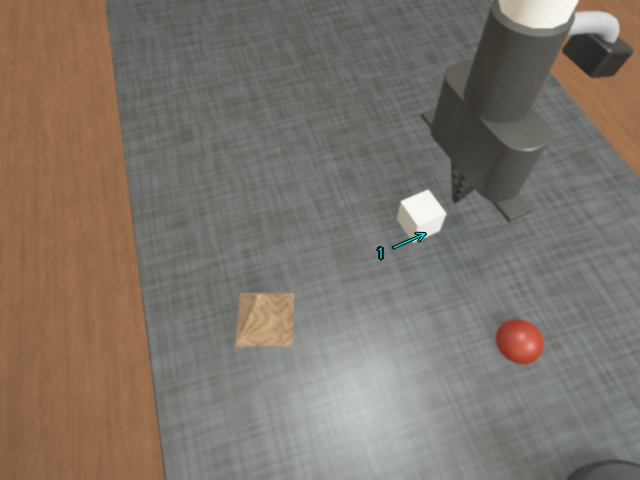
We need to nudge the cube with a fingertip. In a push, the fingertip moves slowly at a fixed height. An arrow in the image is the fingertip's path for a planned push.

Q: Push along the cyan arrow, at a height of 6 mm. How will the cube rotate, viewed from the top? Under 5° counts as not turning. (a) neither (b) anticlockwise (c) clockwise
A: b
